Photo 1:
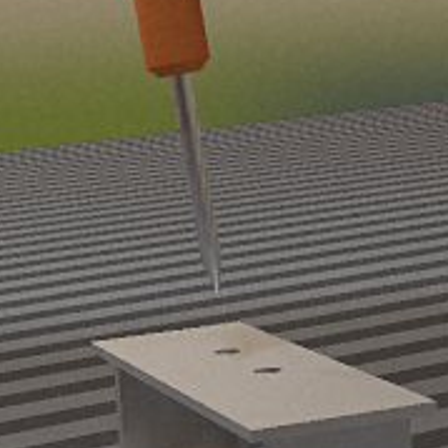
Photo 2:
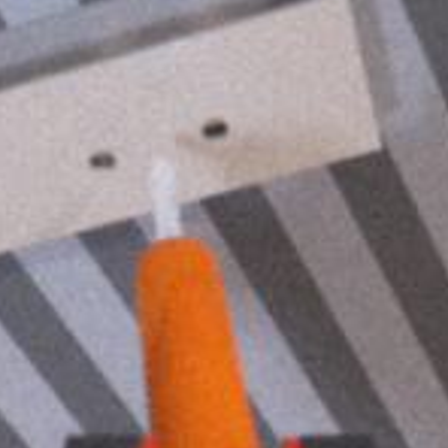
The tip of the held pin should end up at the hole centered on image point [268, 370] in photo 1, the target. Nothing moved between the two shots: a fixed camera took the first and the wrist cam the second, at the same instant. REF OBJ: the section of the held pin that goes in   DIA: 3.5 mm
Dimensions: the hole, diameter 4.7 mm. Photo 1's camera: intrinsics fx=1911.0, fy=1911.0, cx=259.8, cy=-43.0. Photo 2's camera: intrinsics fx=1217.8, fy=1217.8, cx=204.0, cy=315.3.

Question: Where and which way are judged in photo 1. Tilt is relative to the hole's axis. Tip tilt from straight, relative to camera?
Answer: 3° toward the camera.

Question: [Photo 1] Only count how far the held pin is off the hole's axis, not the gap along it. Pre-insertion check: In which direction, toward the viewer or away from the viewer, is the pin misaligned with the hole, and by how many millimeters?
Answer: Away from the viewer, 9.2 mm

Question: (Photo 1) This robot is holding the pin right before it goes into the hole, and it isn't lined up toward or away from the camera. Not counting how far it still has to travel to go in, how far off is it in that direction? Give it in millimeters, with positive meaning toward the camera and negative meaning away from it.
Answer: -9.2 mm

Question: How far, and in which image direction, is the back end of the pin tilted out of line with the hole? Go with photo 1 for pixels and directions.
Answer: 6° to the left
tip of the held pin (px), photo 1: (217, 292)
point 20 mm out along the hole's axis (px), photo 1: (259, 248)
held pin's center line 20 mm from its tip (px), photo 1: (197, 174)
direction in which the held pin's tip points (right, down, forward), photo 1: [0.17, 0.98, -0.07]
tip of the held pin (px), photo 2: (157, 158)
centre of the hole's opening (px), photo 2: (102, 161)
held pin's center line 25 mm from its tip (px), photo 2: (168, 226)
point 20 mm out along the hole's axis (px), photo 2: (98, 223)
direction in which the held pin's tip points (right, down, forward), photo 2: [-0.09, -0.50, 0.86]
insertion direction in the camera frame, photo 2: [-0.04, -0.59, 0.81]
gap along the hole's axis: 11.9 mm
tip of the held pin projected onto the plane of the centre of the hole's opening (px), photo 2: (157, 123)
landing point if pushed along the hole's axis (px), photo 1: (222, 363)

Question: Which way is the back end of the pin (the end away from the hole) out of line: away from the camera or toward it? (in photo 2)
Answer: Toward it

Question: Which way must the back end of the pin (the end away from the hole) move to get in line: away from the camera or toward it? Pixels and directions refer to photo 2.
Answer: Away from the camera
